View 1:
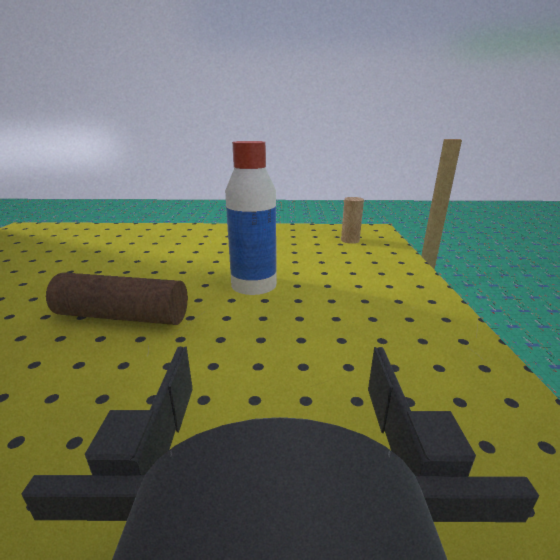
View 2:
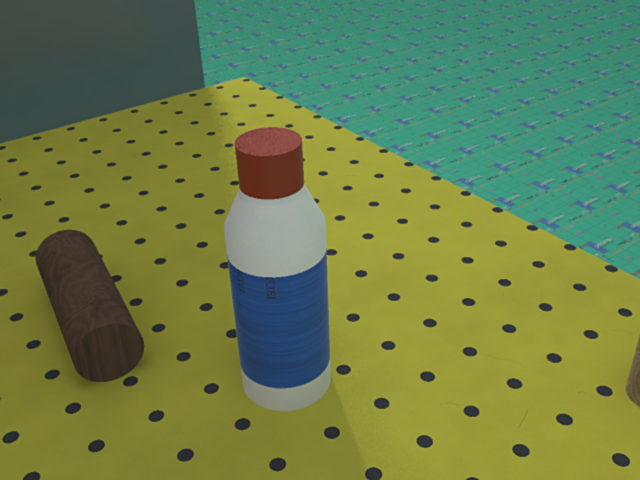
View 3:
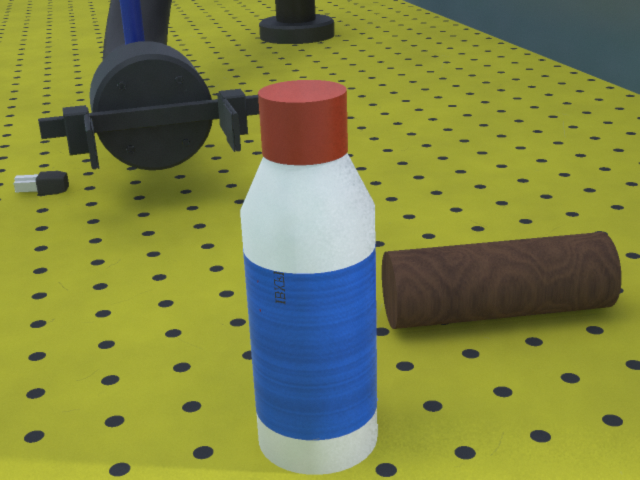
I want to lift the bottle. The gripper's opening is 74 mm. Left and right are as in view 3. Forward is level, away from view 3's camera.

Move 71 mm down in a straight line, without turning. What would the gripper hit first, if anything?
The table
